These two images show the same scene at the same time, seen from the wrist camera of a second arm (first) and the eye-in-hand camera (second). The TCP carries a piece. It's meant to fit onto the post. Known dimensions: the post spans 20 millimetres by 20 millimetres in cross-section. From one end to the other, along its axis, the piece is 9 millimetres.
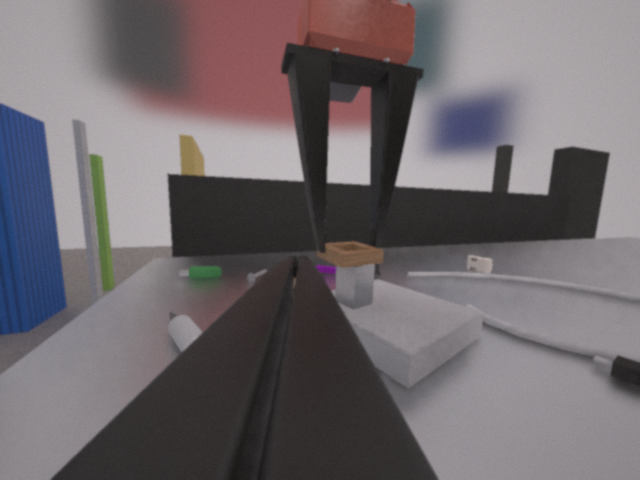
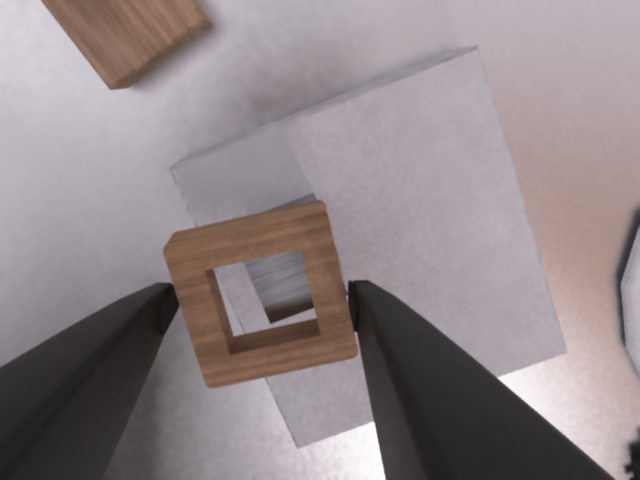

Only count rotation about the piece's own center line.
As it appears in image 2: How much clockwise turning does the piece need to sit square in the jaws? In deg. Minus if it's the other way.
12.4

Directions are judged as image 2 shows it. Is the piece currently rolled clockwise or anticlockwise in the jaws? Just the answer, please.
anticlockwise

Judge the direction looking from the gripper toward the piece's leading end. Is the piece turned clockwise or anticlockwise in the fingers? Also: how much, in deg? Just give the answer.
anticlockwise, 12.4°

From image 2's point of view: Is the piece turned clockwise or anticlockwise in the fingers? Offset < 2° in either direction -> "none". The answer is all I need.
anticlockwise
